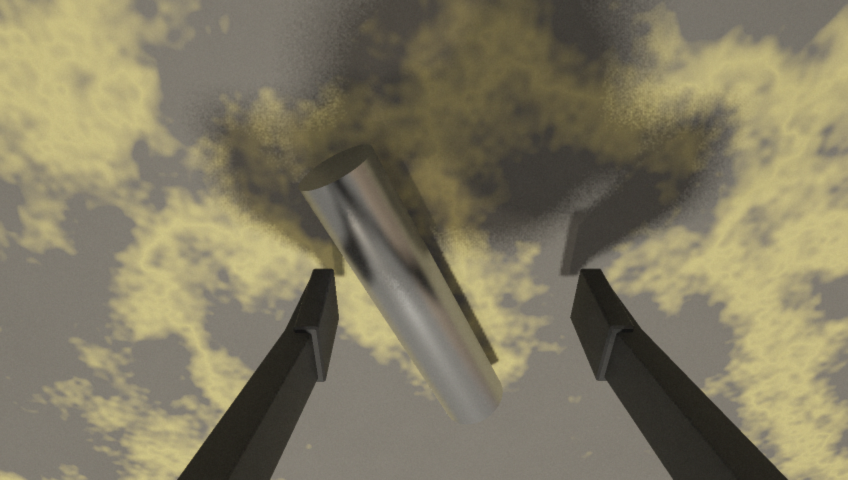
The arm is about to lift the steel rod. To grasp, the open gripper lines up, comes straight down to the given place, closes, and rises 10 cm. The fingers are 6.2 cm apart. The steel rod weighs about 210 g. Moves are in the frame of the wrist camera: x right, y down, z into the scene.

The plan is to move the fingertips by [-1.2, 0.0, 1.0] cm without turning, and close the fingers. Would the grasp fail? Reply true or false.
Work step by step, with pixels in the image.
Open fingertips: [300, 291] and [519, 291]
Their height above the table: 0.6 cm
Way in: clear.
The fingers overlap it by 1.3 cm from their tips.
Width at the pads: 2.8 cm
Once gripped, the pads press on it head-on.
Weight: about 210 g
Center of mass: [415, 299], 0.1 cm horizontally from the middle of where it's gripped
The pads can hold that.
Answer: false
